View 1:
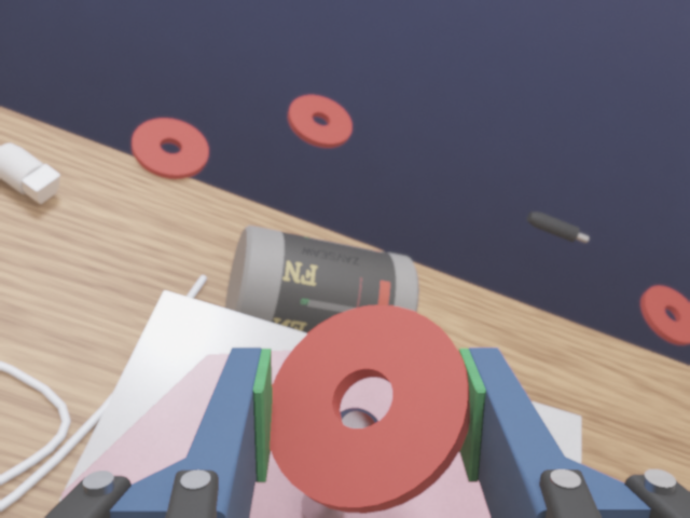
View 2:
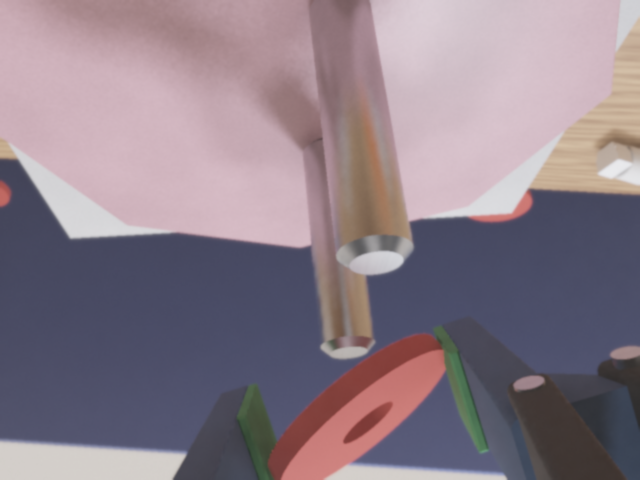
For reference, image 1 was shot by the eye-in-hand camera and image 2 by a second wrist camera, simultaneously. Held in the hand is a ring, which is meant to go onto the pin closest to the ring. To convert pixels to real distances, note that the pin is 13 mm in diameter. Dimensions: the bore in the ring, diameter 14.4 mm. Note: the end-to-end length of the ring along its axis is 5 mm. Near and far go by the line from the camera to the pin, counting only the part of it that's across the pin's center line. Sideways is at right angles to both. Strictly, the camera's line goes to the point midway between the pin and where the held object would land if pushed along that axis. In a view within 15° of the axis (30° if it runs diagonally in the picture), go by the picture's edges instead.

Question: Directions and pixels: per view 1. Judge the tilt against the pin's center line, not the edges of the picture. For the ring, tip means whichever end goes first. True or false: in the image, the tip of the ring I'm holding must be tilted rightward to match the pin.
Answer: False
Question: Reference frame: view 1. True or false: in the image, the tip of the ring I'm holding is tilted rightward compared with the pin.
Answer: True
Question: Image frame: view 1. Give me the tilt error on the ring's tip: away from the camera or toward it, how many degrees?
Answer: Away from the camera, 15.5°
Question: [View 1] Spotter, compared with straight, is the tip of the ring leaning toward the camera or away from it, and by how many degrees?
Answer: Away from the camera, 15.5°
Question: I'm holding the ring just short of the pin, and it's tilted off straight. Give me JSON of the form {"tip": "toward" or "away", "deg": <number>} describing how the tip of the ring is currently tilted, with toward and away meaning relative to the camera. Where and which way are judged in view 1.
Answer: {"tip": "away", "deg": 15.5}
